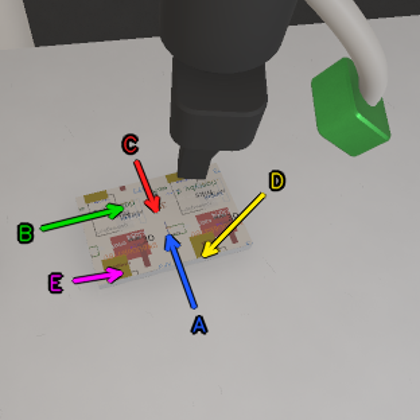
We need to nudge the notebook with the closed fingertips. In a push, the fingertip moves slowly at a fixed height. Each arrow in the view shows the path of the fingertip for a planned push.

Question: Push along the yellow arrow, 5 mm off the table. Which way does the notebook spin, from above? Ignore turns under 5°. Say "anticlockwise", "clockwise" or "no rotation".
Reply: clockwise
